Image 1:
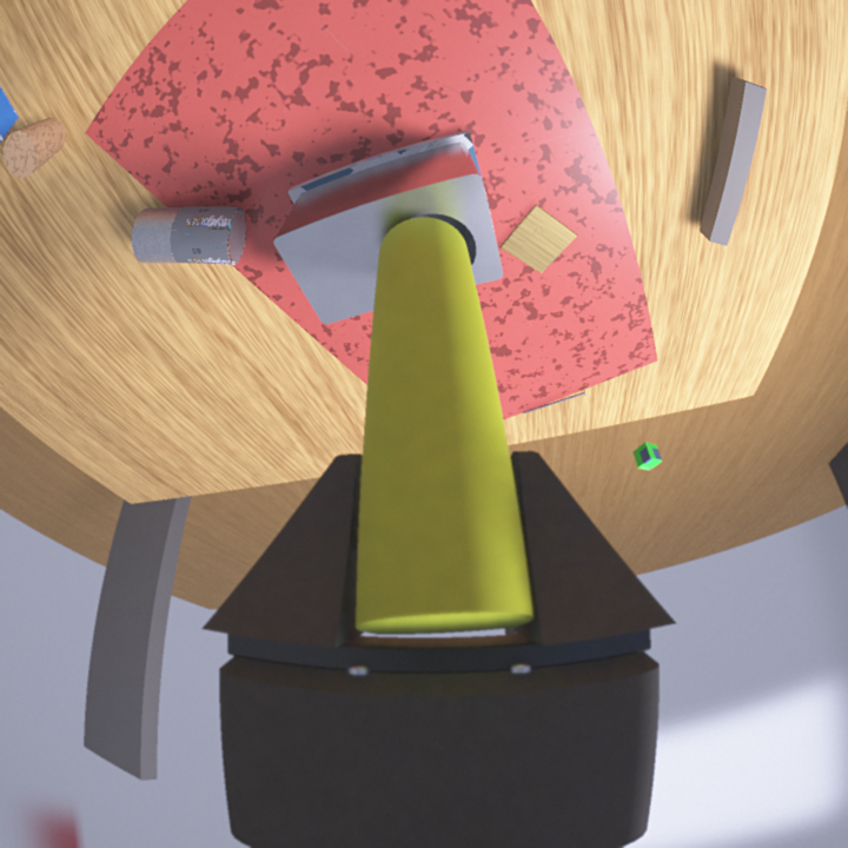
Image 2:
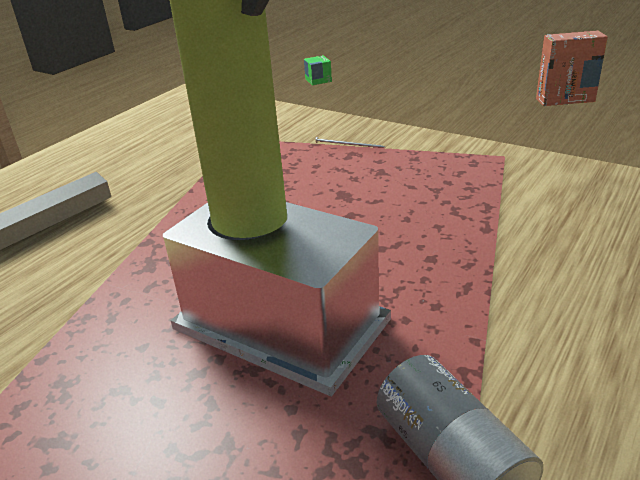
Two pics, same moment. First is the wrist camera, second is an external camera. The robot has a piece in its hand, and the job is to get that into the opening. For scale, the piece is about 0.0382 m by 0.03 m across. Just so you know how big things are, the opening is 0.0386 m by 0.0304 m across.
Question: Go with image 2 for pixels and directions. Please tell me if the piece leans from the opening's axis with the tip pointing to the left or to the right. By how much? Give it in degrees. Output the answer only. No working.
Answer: 0°
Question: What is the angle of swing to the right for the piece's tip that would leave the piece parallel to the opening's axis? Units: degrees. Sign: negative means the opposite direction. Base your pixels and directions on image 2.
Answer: 0
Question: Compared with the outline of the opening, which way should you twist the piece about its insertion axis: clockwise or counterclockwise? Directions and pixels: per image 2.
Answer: Twist it counterclockwise.
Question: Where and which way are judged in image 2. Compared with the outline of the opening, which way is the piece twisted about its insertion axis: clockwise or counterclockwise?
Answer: It's twisted clockwise.
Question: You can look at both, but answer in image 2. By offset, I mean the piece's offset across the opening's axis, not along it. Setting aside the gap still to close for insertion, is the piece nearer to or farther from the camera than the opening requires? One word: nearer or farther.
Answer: nearer
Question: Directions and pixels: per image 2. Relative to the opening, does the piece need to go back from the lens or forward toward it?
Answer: Back from the lens, 3.5 mm.
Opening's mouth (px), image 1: (432, 252)
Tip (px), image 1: (423, 256)
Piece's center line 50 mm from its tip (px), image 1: (428, 330)
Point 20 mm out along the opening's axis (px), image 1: (435, 277)
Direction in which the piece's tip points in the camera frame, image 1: [-0.03, -0.81, 0.59]
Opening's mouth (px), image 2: (245, 218)
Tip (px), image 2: (250, 216)
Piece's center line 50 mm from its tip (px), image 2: (236, 121)
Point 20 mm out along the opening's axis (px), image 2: (240, 183)
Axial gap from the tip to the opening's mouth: 3.0 mm
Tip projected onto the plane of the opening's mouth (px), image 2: (251, 221)
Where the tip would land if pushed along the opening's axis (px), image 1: (423, 253)
